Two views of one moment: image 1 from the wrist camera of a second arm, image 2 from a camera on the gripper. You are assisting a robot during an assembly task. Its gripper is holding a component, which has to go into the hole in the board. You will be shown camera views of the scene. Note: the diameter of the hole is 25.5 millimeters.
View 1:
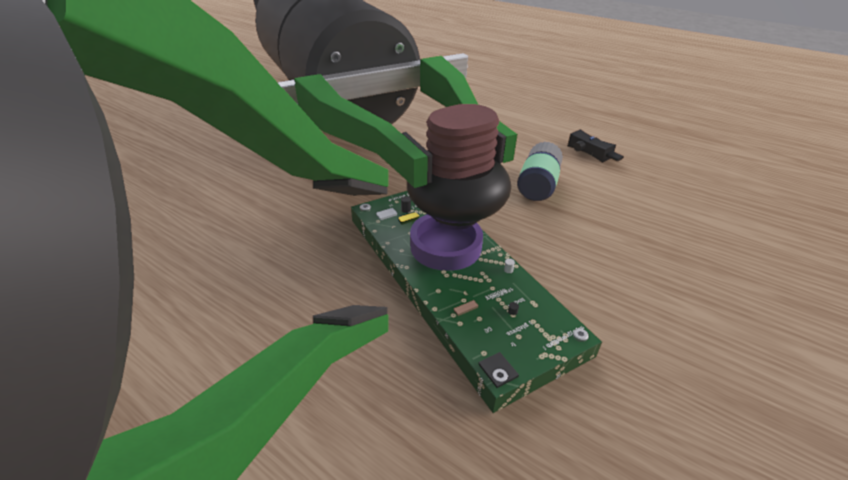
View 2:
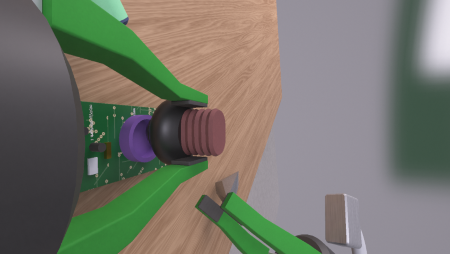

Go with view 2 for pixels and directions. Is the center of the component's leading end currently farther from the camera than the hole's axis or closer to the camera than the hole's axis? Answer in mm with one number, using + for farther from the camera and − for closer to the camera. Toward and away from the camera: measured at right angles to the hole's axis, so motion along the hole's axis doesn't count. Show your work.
View 2: tip at (155, 131), hole at (147, 138)
View 1: tip at (456, 216), hole at (446, 232)
Let g be the gap along the axis, d the offset away from view 2's camera, and s the offset downward in view 2
s ≈ -4.4 mm
In view 2 it looks 4.9 mm out along the axis: 0.75 g + 0.66 d + 0.01 s = 4.9
In view 1 it looks 7.1 mm out along the axis: 0.79 g - 0.53 d - 0.31 s = 7.1
Solving: g = 7.0 mm, d = -0.4 mm
=> -0.4
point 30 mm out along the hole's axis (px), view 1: (450, 171)
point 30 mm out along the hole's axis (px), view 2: (186, 139)
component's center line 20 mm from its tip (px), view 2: (182, 132)
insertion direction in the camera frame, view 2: [-0.93, 0.00, 0.37]
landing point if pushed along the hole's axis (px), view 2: (146, 131)
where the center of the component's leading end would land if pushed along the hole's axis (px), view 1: (455, 229)
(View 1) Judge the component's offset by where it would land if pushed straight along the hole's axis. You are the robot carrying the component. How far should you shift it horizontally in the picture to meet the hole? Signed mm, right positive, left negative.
-3.6 mm
